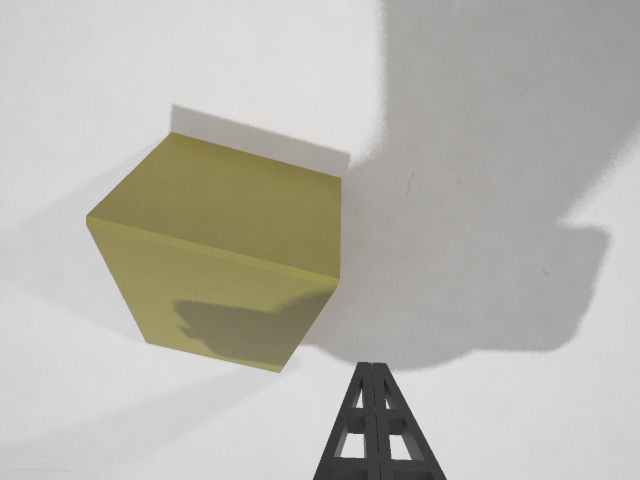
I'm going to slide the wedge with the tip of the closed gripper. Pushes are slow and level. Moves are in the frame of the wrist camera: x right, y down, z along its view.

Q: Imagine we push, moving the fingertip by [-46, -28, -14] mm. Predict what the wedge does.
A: It slides, and turns clockwise by about 20° (seen from above).

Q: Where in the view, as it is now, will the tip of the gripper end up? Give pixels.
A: [201, 278]

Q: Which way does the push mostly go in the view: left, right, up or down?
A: left

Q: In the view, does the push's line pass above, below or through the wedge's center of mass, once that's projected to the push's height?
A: Below it
